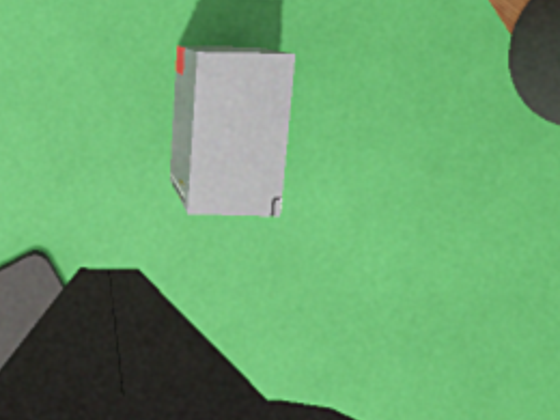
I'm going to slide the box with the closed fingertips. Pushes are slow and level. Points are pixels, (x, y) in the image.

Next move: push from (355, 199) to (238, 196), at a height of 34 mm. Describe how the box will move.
It slides, and turns clockwise by about 25° (seen from above).
